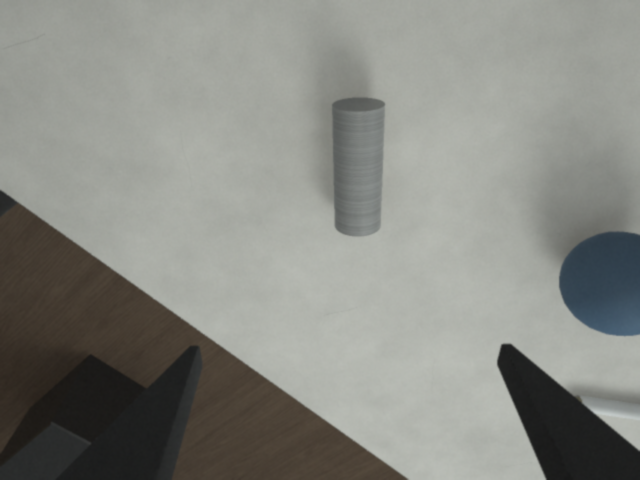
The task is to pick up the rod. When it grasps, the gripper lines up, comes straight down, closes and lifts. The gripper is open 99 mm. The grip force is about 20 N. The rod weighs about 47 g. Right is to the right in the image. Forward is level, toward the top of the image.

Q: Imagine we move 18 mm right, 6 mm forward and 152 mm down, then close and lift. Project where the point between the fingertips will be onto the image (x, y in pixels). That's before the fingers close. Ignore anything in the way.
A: (366, 163)

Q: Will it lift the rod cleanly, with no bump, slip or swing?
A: Yes.
